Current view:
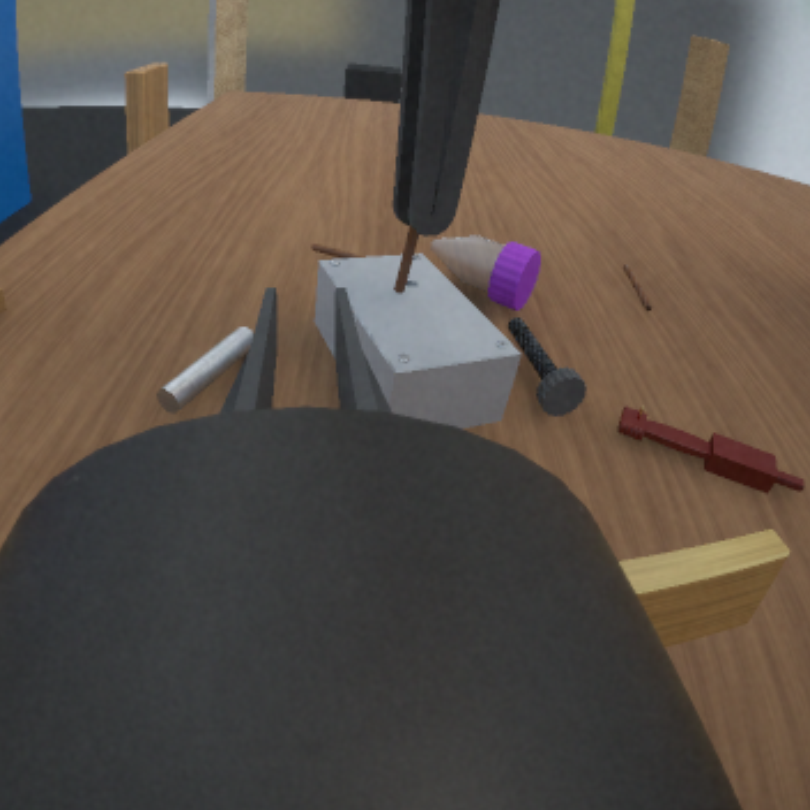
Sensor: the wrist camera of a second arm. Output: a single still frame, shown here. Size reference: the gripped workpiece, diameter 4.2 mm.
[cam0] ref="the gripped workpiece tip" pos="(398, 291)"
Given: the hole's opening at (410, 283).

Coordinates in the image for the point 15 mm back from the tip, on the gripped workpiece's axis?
(406, 259)

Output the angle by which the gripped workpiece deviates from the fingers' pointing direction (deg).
10

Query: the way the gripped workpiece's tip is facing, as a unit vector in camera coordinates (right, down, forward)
[-0.11, 0.77, 0.63]

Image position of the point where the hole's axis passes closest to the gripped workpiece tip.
(411, 281)

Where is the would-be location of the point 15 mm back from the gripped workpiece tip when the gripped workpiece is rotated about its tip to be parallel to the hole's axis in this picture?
(403, 256)

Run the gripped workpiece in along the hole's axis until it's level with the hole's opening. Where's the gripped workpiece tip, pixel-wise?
(398, 293)

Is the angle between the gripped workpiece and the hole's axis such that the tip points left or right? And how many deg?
5 degrees left

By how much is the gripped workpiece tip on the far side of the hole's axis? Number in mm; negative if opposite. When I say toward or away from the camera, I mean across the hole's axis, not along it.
-10

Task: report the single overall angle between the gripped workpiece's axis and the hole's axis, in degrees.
10
